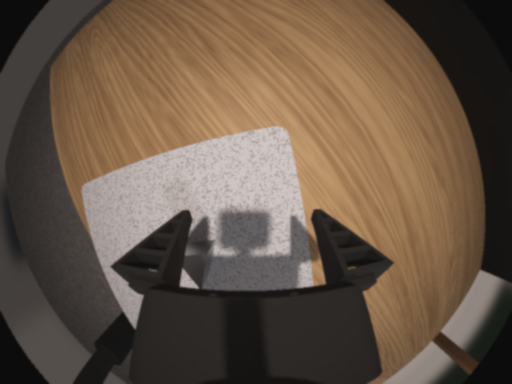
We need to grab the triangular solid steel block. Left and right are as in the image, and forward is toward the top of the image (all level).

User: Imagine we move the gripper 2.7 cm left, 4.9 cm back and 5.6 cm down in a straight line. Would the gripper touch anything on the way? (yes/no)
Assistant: yes
